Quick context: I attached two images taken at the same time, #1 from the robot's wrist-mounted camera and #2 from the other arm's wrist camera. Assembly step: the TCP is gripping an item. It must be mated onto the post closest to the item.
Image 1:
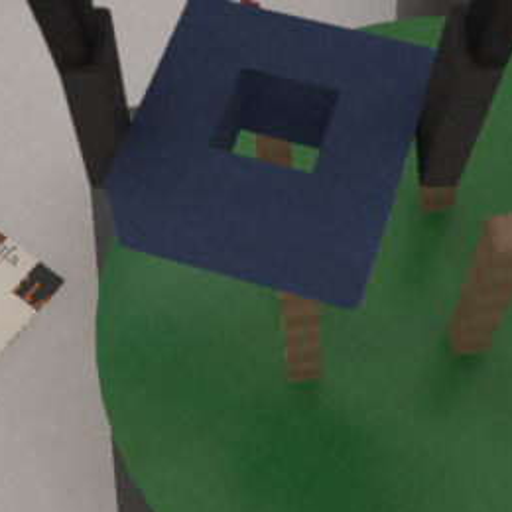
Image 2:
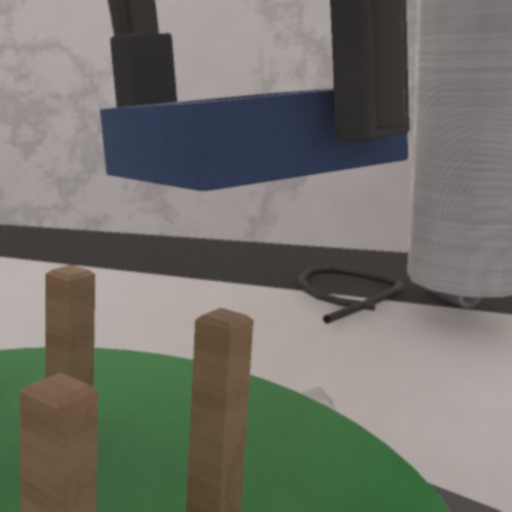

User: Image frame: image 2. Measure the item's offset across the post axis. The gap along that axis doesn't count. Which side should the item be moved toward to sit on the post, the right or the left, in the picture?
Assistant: left
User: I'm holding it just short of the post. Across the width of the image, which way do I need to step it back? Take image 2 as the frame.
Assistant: To the left.
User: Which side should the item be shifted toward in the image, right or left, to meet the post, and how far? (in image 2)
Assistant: Left, 2.5 mm
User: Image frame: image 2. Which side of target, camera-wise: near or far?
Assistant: Near.
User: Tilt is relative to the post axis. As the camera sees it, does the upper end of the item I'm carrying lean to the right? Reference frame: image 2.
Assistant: No
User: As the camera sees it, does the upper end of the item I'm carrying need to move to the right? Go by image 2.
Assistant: Yes
